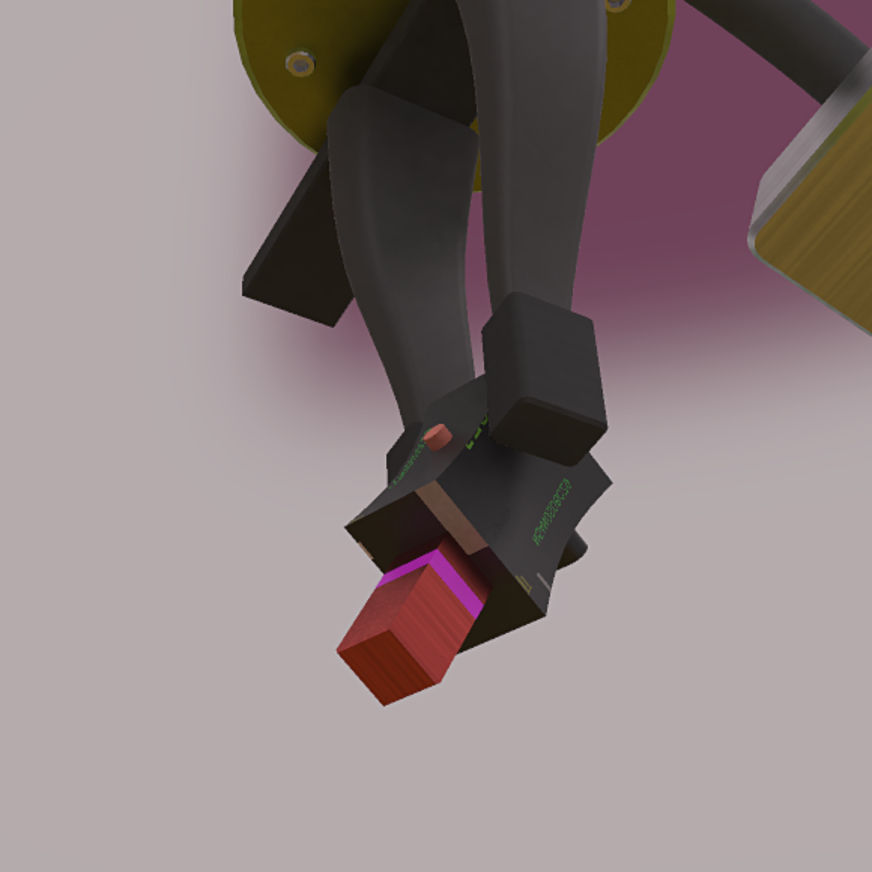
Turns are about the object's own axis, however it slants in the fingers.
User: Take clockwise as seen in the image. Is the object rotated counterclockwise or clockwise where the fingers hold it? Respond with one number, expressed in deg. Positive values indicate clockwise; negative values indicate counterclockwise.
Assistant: 19.0
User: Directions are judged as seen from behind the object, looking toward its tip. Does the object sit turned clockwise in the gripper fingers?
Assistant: No
